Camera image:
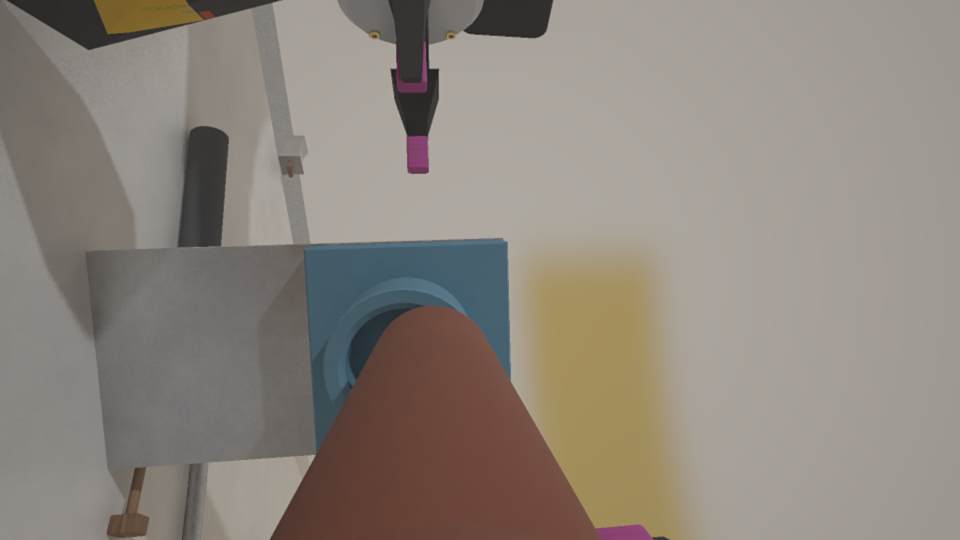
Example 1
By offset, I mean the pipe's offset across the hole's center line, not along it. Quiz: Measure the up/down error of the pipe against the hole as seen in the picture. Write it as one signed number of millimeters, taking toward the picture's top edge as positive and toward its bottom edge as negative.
+2.7 mm
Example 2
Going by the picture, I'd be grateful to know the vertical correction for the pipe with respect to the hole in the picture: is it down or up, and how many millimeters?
Down, 2.7 mm
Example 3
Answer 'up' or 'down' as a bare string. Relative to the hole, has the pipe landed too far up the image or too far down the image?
up
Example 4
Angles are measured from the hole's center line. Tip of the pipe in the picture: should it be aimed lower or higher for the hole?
higher
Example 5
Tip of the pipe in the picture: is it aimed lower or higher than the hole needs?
lower
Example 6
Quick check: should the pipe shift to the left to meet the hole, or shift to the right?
It should shift to the left.
